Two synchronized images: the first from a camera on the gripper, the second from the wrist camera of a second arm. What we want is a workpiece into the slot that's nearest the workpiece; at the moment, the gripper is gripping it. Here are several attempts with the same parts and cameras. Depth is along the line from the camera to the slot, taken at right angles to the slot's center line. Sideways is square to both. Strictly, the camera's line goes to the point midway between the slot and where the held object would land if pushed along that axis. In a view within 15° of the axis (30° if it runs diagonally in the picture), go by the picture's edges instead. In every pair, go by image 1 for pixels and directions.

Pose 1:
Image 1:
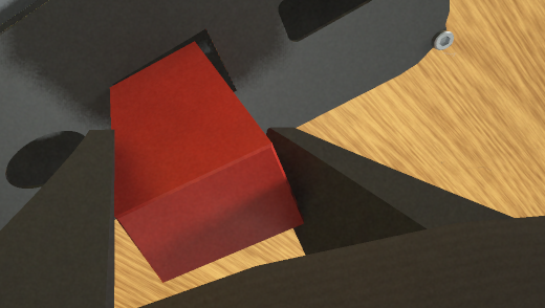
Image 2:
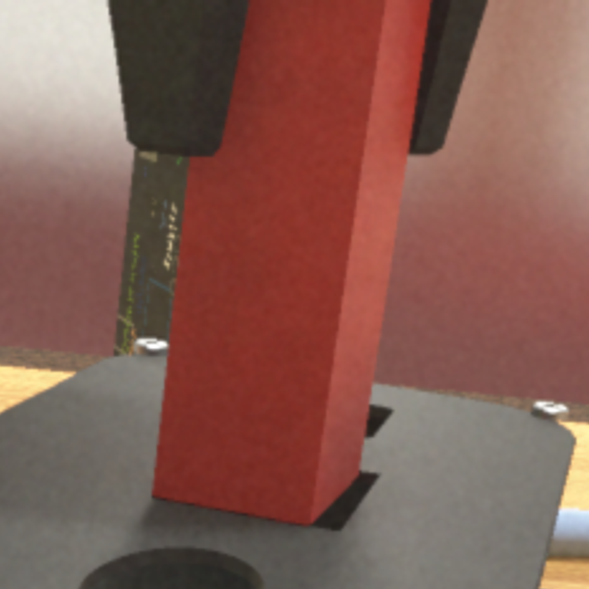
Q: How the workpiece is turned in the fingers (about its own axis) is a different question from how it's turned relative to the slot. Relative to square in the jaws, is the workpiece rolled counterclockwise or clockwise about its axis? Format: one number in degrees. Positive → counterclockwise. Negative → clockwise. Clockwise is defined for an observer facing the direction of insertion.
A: 29

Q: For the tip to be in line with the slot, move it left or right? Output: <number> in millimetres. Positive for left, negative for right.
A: -3.5

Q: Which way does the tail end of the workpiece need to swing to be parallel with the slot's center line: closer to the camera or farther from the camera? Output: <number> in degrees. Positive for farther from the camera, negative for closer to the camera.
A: 0
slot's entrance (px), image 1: [174, 87]

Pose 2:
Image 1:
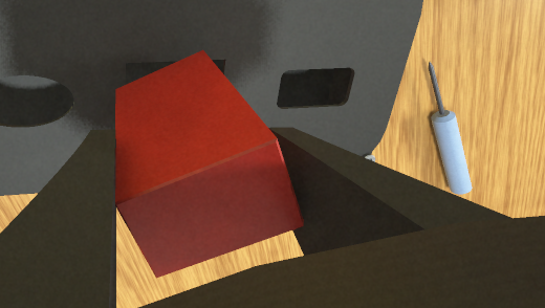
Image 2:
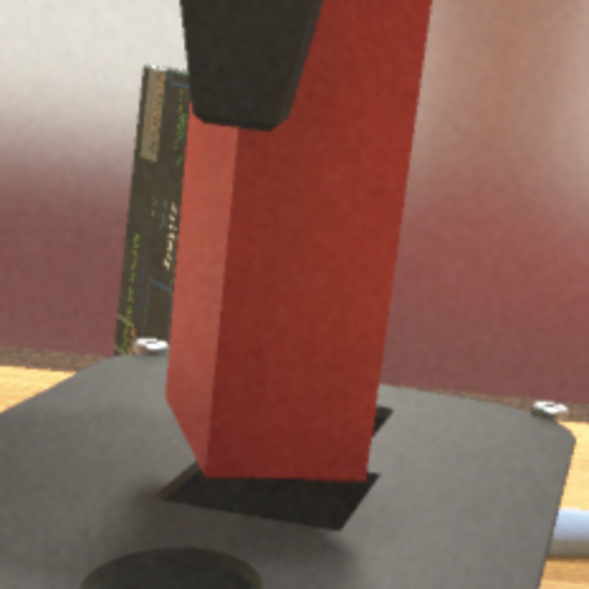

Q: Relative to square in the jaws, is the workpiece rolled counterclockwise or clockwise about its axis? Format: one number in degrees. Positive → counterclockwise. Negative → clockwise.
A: 24

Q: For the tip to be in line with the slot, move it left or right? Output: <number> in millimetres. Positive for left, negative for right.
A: -3.2
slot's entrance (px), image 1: [174, 95]

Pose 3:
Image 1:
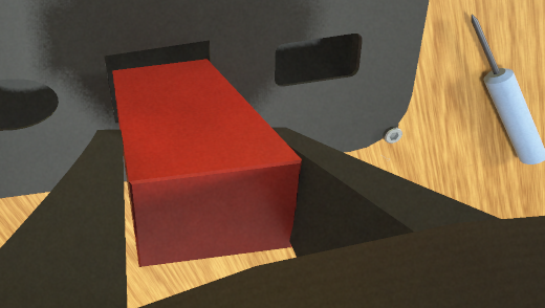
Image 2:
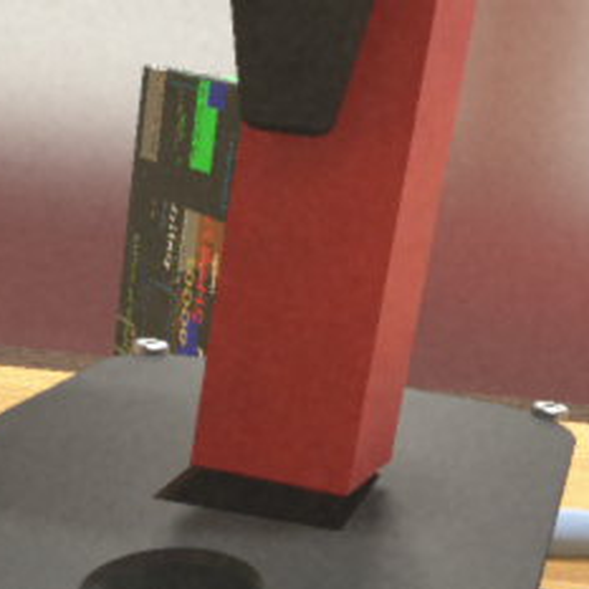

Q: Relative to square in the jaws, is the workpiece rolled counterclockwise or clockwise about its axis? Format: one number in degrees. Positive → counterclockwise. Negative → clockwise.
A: 6

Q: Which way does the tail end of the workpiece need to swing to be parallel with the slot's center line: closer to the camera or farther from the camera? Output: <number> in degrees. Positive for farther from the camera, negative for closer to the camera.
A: -2
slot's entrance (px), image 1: [160, 83]
